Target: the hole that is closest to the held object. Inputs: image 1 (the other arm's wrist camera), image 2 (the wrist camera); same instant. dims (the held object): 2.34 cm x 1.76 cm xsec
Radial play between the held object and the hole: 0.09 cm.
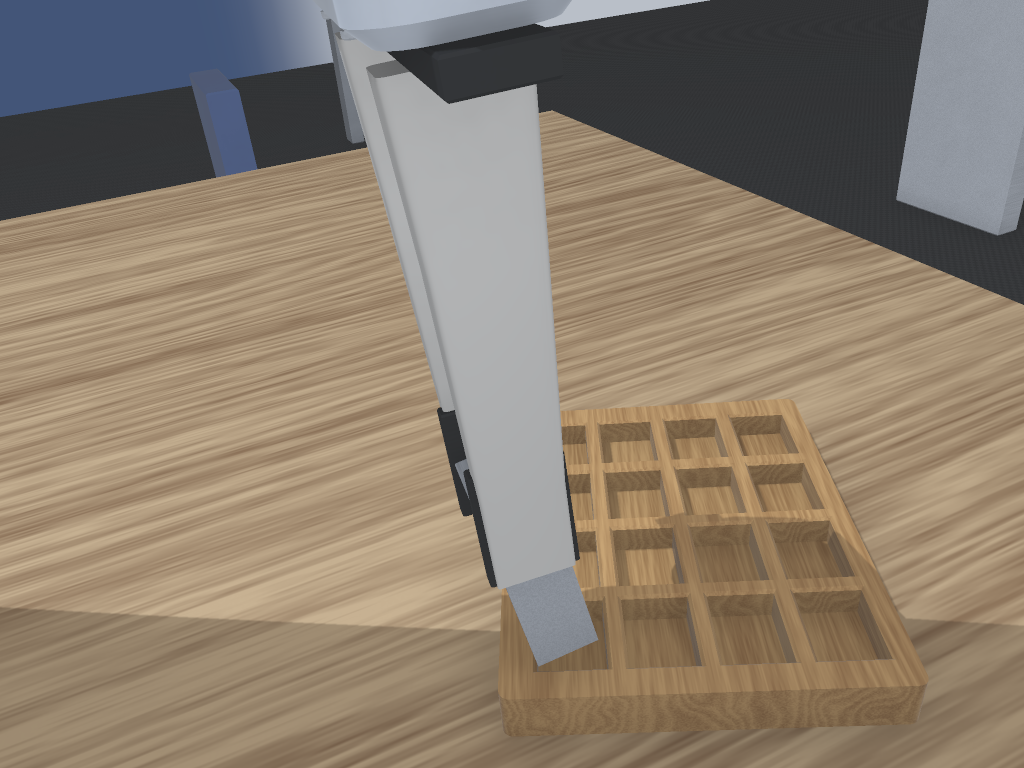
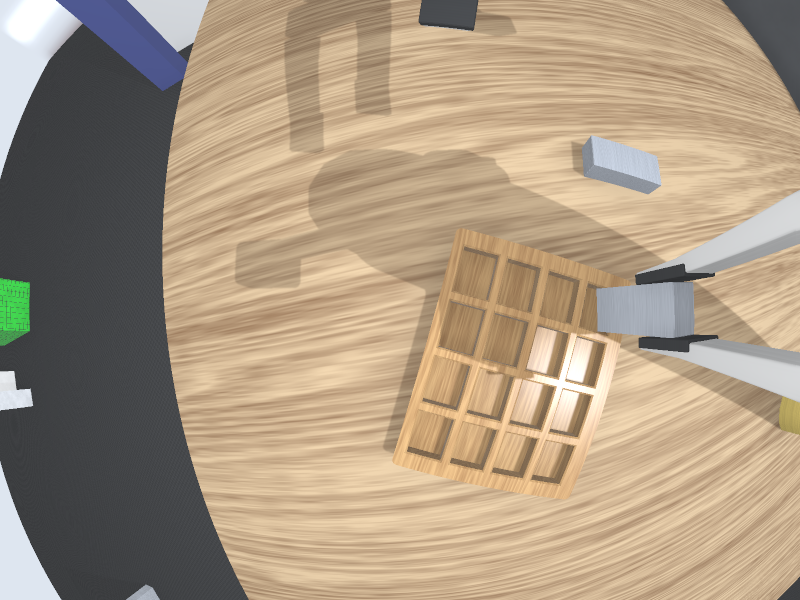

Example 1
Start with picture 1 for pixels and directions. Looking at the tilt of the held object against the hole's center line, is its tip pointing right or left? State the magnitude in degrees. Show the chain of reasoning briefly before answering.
Tip at (555, 625)
10 mm back along its center line: (545, 600)
If it were straight, that would be at (553, 599)
The difference has a component of 7.7 px left
At about 3.64 px/mm, that's 7.7 / 3.64 = 2.1 mm
Its back end leans asin(2.1 / 10) = 12° that way, so its tip points right
Answer: right, 12 degrees
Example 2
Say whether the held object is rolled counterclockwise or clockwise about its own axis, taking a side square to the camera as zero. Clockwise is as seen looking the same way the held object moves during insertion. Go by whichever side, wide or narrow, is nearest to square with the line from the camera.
counterclockwise
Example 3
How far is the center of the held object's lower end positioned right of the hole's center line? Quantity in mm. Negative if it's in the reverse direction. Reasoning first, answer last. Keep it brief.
Tip at (555, 625), hole at (570, 632)
Gap along the axis ≈ 3.6 mm
Pushed straight in, it lands at (555, 634)
Its miss has a component of 14.8 px left
Scale that way ≈ 3.53 px/mm
Offset = 14.8 / 3.53 = 4.2 mm
Answer: -4.2
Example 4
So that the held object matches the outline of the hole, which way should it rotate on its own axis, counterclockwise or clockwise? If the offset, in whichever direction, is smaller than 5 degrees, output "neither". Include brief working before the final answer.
Across its tip, its midline runs from (527, 637) to (582, 613)
Matched to the hole, that would run from (526, 630) to (584, 619)
So it's rolled about 18° counterclockwise
Answer: clockwise
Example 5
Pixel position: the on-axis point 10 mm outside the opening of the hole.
(569, 607)
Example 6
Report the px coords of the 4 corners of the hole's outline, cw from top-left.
(536, 600), (602, 598), (608, 666), (536, 669)
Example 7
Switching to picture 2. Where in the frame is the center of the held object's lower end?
(607, 309)
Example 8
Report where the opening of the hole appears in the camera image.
(598, 308)
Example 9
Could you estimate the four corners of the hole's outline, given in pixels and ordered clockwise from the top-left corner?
(588, 282), (616, 292), (608, 334), (580, 326)
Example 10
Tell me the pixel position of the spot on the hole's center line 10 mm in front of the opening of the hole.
(607, 307)
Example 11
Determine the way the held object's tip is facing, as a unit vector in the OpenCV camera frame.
[-0.10, 0.01, 1.00]
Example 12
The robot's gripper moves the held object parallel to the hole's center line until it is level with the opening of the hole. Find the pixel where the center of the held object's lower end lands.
(604, 309)
